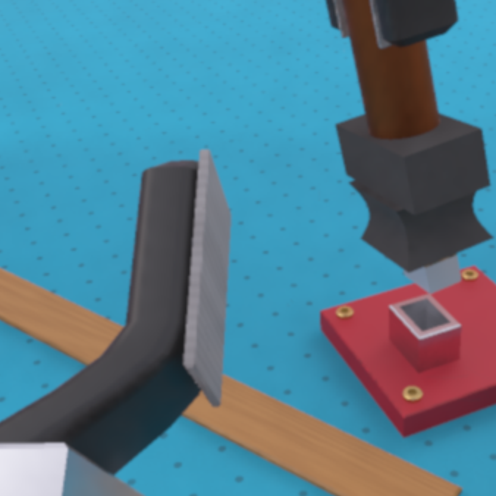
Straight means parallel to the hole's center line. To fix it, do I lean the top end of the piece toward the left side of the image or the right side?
Right side
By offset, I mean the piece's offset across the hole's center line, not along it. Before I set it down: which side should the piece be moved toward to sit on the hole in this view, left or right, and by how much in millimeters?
Left, 2 millimeters
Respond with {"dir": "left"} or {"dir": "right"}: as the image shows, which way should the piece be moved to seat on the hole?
{"dir": "left"}
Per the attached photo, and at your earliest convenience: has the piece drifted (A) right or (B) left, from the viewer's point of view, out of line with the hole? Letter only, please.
A
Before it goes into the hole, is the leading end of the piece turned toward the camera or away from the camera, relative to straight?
toward
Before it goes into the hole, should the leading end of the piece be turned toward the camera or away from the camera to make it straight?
away
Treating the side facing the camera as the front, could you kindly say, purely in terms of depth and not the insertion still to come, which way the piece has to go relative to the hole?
Toward the back
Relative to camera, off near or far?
Near
